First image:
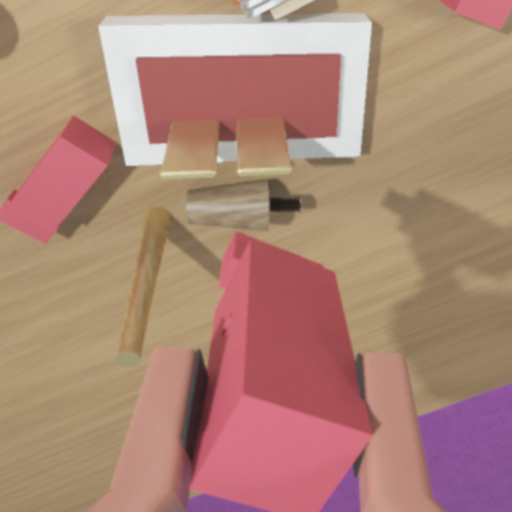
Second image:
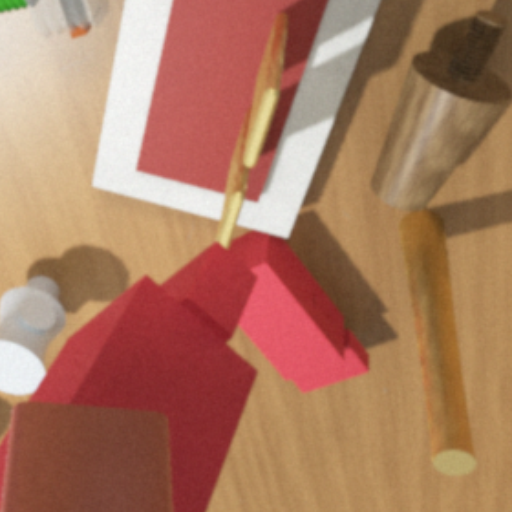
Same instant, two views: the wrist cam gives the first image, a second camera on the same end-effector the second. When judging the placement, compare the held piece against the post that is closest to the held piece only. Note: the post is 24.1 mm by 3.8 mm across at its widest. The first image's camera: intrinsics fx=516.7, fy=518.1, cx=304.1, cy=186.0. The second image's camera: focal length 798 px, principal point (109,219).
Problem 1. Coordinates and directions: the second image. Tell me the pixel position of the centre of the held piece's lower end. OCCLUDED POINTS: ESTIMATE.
(187,295)
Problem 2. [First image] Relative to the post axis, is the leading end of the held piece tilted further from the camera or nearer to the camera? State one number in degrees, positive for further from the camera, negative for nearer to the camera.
10
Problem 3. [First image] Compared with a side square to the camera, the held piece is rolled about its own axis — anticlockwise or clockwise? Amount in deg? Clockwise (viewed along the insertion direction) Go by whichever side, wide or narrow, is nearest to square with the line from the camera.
clockwise, 26 degrees
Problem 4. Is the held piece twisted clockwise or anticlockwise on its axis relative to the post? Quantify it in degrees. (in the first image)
clockwise, 26 degrees
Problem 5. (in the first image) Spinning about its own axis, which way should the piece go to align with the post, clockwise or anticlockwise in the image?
It should go anticlockwise.
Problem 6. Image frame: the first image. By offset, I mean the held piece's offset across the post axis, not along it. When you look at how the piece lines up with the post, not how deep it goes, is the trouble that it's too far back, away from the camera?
No
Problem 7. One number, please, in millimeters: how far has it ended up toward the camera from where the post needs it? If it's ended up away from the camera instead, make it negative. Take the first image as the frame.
+9.0 mm
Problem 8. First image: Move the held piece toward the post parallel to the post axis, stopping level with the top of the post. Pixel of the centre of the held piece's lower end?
(264,154)
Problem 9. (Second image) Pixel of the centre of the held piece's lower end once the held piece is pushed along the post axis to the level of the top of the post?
(225,122)
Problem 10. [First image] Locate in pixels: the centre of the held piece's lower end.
(273,260)
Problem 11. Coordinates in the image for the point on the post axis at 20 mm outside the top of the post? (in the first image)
(266,198)
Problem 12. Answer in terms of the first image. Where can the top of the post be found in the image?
(264,172)
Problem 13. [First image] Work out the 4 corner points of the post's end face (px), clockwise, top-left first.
(239,172), (289,170), (289,173), (239,175)
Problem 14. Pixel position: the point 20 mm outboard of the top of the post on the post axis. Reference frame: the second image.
(253,173)
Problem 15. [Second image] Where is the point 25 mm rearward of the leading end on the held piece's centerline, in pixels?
(140,388)
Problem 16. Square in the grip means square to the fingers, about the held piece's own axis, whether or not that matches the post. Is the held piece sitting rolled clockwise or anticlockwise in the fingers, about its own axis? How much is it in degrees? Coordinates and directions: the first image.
clockwise, 25 degrees
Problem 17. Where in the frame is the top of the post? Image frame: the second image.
(260,131)
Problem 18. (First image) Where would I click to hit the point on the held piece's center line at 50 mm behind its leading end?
(277,375)
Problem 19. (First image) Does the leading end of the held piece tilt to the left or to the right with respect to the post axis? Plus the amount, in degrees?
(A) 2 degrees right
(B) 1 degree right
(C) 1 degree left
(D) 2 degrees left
A
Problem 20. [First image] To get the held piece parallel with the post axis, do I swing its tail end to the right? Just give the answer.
yes
